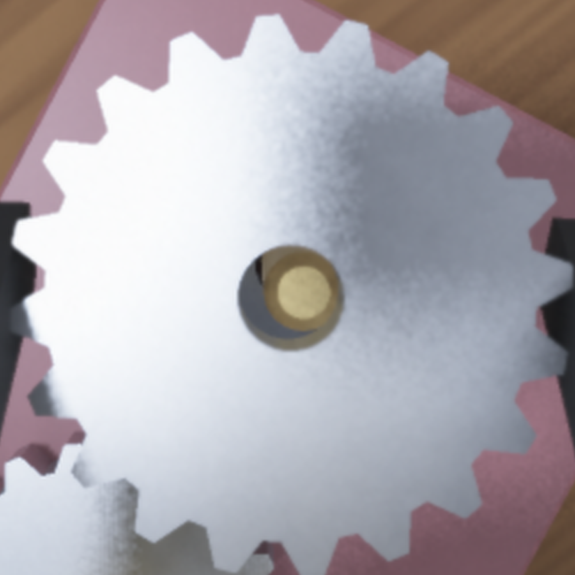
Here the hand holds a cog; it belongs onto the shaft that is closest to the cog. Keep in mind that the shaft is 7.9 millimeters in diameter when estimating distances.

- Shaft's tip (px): (303, 292)
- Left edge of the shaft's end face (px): (277, 292)
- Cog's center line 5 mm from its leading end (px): (289, 294)
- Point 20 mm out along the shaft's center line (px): (313, 316)
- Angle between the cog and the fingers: 35°
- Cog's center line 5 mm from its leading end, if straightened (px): (289, 294)
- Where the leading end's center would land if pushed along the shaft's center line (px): (287, 286)

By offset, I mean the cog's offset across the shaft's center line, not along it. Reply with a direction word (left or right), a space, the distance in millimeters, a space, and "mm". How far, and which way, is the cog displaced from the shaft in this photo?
left 2 mm

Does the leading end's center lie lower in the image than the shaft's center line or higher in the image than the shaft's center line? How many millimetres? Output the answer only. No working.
1 mm higher

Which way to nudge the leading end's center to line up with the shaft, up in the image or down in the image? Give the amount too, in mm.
1 mm down
